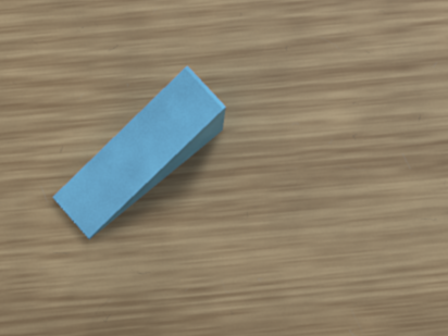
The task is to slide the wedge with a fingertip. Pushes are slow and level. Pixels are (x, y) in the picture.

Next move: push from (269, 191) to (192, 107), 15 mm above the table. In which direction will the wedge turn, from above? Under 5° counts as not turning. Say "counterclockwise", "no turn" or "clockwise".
counterclockwise
